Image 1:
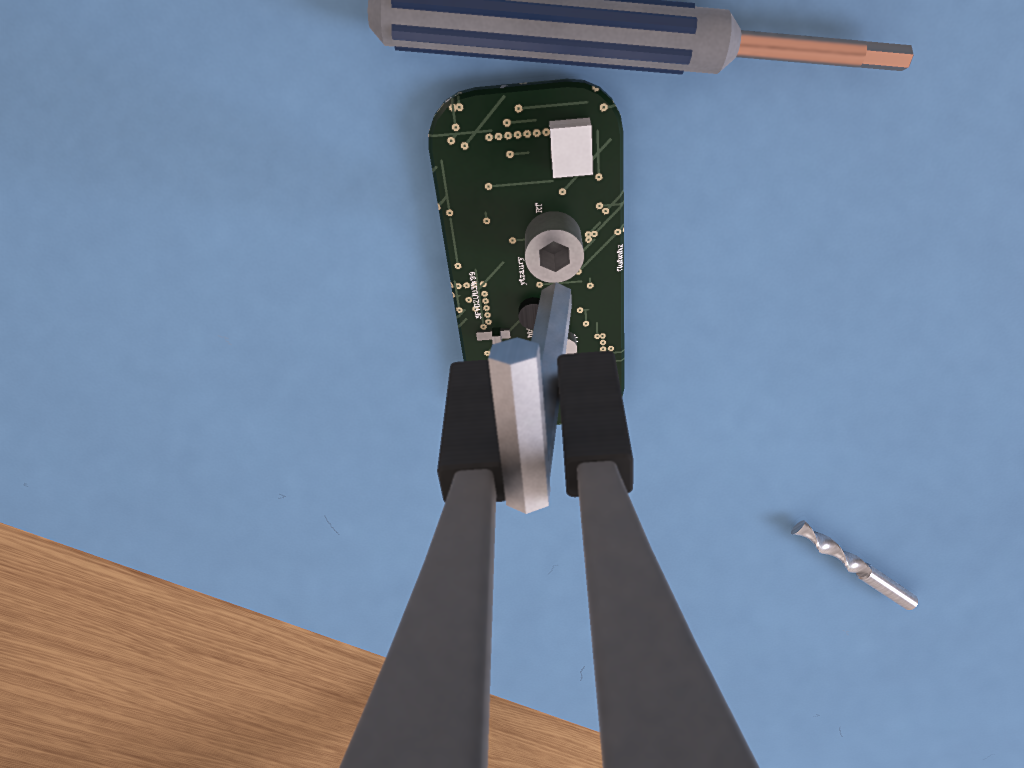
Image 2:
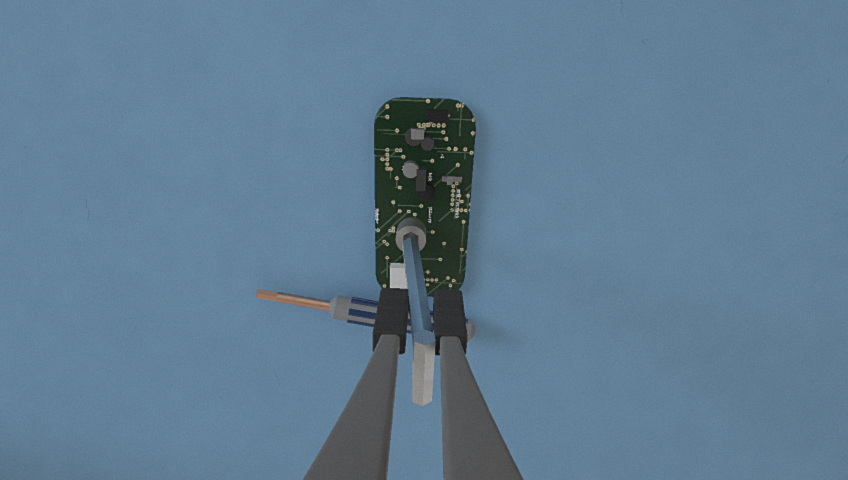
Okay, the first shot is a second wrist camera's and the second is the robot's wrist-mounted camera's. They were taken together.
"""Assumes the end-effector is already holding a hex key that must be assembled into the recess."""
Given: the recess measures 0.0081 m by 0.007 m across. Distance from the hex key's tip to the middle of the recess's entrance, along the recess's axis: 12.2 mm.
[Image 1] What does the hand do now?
Tilt the hex key's tail end 6.1 degrees right and 5.5 degrees to the far side, pivoting on its tip. Shift the hex key 3.4 mm to the near side. Then push it straight in.

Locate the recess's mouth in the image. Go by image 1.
(554, 256)

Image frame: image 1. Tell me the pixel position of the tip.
(556, 296)

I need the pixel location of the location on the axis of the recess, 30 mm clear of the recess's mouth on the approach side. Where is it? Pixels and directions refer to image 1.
(560, 327)

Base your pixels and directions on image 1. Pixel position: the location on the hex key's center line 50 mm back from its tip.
(535, 427)

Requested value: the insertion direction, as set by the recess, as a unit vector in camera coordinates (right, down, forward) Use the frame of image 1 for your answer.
[0.00, -0.61, 0.79]

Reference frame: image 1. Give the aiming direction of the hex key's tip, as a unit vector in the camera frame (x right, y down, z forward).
[0.12, -0.54, 0.84]

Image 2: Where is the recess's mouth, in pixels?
(410, 239)

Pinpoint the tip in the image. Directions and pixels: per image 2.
(410, 244)

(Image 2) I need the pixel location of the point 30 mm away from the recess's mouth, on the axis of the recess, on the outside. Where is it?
(408, 270)

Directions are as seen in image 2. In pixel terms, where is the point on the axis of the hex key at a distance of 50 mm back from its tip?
(420, 319)

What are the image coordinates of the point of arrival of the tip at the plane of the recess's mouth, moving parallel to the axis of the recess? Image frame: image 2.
(411, 232)

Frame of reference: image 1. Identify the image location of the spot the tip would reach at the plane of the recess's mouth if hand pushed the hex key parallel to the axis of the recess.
(554, 269)

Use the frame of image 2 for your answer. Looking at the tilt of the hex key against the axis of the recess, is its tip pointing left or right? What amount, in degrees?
left, 6.5 degrees

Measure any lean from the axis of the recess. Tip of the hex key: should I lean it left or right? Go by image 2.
Right.
